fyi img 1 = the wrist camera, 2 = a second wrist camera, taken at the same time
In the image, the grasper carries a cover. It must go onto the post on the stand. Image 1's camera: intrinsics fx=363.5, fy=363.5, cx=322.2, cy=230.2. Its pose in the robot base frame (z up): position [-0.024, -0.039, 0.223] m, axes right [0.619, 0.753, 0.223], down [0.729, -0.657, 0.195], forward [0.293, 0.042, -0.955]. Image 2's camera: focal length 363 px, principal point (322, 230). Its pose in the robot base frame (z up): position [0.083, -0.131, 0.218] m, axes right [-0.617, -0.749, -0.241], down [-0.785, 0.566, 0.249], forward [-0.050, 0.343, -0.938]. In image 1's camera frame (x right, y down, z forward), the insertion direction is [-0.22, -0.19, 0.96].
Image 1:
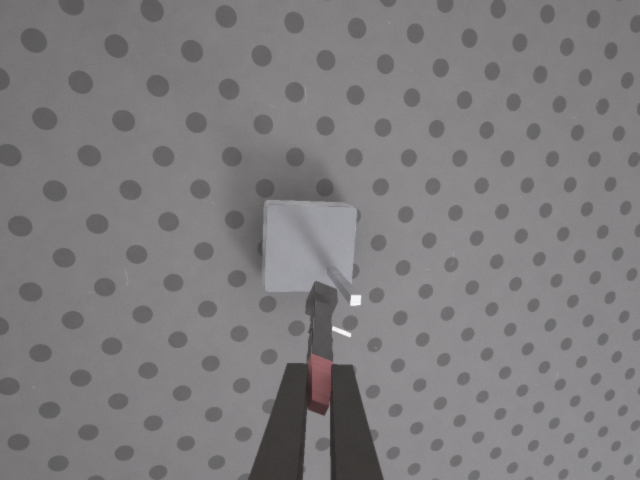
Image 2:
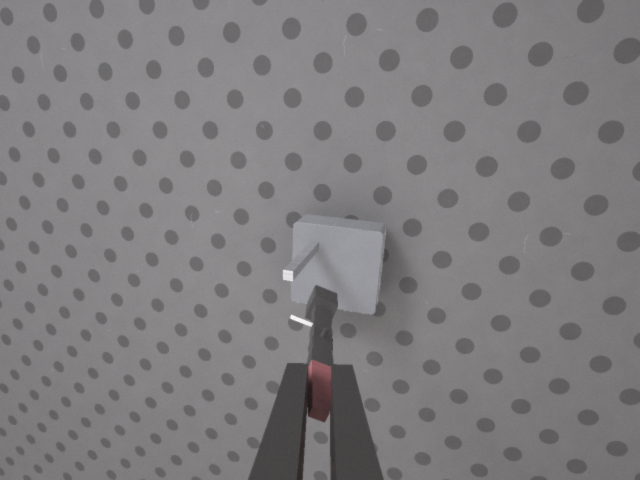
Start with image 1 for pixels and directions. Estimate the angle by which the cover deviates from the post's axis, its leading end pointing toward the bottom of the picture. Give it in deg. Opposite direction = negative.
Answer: -2
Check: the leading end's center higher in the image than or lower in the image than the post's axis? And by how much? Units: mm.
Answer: 7.5 mm higher
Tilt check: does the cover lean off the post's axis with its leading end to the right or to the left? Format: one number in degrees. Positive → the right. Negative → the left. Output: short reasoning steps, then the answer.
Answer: Leading end at (321, 295)
50 mm back along its center line: (319, 353)
If it were straight, that would be at (353, 347)
The difference has a component of 32.6 px to the left
At about 2.82 px/mm, that's 32.6 / 2.82 = 11.6 mm
Its back end leans asin(11.6 / 50) = 13° that way, so its leading end points to the right
Final answer: 13
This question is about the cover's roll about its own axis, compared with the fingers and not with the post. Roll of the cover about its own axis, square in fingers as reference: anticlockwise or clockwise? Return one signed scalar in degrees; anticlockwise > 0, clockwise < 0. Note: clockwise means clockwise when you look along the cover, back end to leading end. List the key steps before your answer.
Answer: Across its leading end, its midline runs from (310, 290) to (332, 299)
Square in the fingers, that would run from (309, 294) to (333, 295)
So it's rolled about 21° clockwise
Final answer: -21
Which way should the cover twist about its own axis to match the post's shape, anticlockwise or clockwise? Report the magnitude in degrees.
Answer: 19° anticlockwise
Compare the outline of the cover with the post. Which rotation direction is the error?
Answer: Clockwise
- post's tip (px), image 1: (355, 300)
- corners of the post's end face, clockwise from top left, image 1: (351, 295), (361, 295), (360, 305), (350, 305)
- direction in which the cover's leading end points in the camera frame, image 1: [0.01, -0.23, 0.97]
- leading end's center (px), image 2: (321, 299)
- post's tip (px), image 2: (287, 275)
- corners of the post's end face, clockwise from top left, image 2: (283, 269), (293, 271), (292, 281), (282, 279)
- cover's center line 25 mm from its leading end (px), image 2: (321, 324)
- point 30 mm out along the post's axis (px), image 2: (264, 301)
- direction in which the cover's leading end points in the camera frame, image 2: [0.01, -0.23, 0.97]
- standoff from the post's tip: 7.3 mm
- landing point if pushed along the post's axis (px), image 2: (325, 293)
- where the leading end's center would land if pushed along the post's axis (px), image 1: (318, 289)
